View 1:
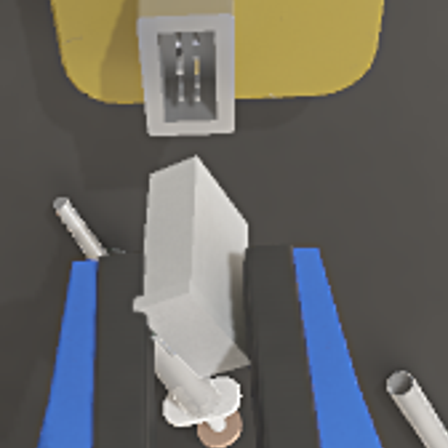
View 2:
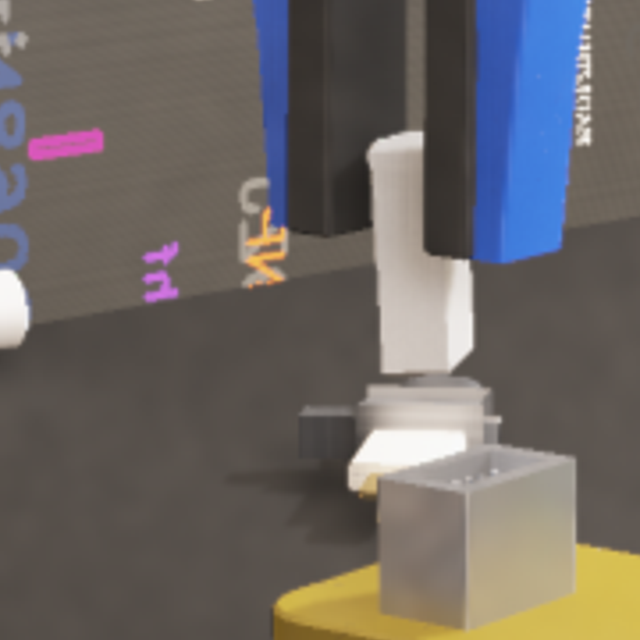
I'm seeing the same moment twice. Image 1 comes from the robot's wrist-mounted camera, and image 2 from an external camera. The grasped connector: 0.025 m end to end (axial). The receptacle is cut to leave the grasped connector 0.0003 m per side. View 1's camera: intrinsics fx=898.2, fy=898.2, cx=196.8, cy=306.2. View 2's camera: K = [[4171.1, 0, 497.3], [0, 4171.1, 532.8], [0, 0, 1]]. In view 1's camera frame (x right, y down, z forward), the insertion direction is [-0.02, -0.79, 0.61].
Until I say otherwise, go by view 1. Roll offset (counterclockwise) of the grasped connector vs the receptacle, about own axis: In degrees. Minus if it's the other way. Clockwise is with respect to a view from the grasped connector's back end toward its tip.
+27
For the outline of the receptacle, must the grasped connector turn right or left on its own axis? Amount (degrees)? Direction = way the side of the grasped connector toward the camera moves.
Right, 27 degrees
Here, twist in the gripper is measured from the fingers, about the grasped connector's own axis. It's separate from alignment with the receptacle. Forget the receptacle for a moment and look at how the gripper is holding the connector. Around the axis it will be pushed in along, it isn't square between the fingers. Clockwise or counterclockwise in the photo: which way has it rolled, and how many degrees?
counterclockwise, 27 degrees
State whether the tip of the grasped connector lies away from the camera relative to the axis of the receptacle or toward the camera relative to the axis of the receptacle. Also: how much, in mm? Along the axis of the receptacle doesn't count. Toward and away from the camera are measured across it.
Away, 10.3 mm
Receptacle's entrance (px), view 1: x=188, y=78
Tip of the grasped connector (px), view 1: x=200, y=198
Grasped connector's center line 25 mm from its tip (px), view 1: x=194, y=338
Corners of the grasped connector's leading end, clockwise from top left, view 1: x=150, y=172, x=196, y=154, x=247, y=222, x=203, y=238
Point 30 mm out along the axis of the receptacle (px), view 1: x=191, y=231
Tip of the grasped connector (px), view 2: x=428, y=362
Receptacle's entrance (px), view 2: x=477, y=467
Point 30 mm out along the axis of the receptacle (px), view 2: x=475, y=210
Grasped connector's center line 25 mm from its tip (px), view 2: x=418, y=140
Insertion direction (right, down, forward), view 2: [0.00, 0.97, 0.25]
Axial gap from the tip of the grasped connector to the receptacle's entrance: 14.3 mm
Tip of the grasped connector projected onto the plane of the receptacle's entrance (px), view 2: x=429, y=485
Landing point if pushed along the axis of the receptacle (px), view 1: x=198, y=132
